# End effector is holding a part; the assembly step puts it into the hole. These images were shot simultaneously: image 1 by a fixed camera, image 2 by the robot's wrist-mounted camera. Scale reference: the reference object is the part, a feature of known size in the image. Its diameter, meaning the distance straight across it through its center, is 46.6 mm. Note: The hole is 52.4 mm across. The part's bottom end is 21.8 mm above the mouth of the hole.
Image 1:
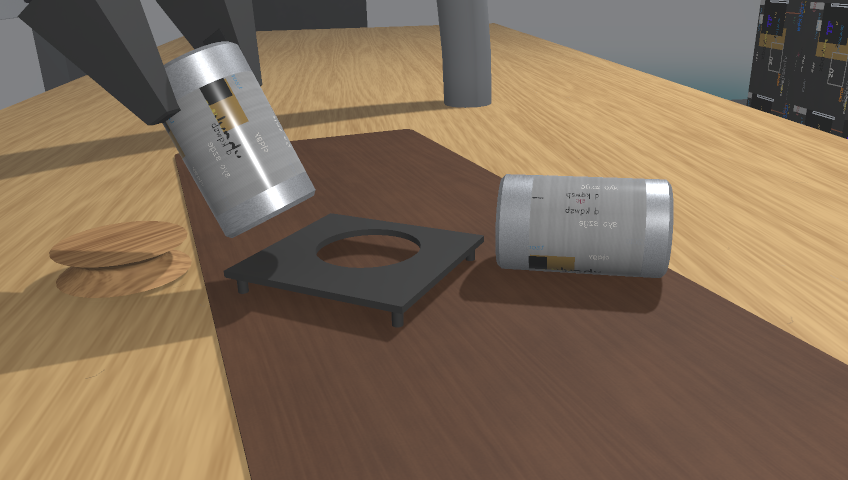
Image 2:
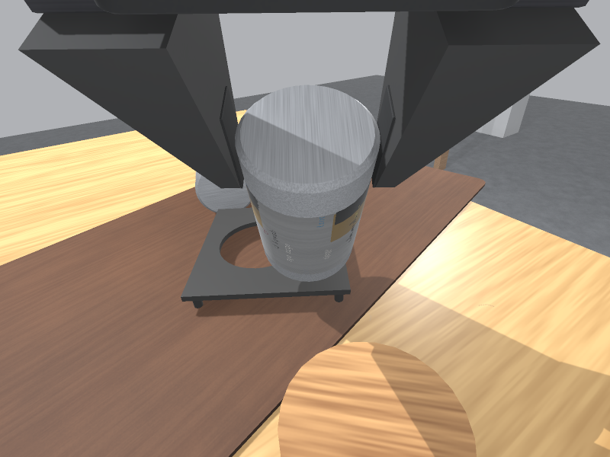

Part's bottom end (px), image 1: (273, 216)
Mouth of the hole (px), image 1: (368, 247)
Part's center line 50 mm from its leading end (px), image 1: (220, 120)
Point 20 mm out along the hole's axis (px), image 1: (366, 208)
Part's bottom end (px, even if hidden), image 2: (307, 240)
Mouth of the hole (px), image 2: (260, 242)
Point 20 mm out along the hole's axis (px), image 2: (256, 215)
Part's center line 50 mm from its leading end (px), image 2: (307, 183)
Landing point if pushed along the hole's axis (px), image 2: (309, 272)
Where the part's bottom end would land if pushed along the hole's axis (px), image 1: (277, 259)

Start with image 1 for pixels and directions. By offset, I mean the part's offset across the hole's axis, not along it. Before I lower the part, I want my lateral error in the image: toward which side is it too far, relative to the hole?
The left.

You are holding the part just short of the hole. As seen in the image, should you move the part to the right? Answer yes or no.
Yes

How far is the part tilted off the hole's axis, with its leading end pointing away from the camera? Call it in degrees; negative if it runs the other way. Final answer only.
-16

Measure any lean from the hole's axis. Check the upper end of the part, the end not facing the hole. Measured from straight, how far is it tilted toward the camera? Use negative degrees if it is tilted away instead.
-16°

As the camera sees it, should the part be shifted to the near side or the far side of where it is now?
the far side

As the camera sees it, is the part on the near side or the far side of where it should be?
the near side

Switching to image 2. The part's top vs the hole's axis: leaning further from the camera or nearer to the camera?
Nearer

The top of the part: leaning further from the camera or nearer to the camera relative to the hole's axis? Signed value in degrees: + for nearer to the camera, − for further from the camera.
+28
